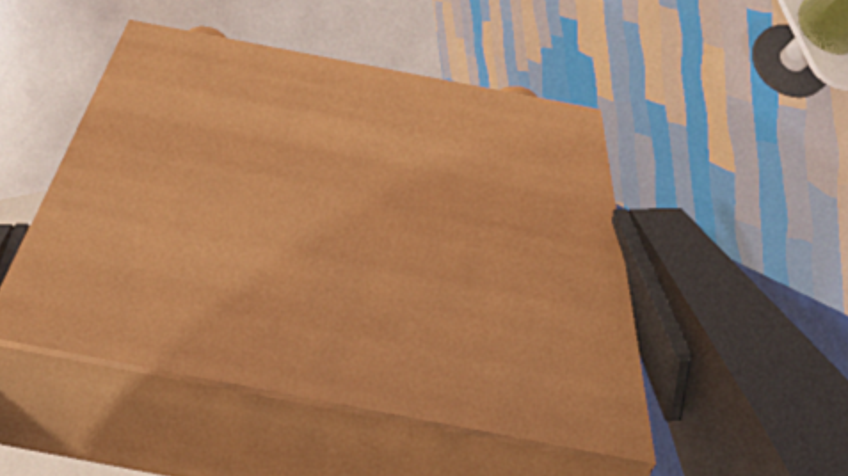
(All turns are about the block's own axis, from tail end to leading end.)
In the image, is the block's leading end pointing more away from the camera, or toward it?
away
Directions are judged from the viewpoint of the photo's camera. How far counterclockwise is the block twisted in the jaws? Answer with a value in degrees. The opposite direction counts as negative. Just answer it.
-10
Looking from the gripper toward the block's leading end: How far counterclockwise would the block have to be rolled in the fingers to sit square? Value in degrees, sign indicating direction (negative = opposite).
10
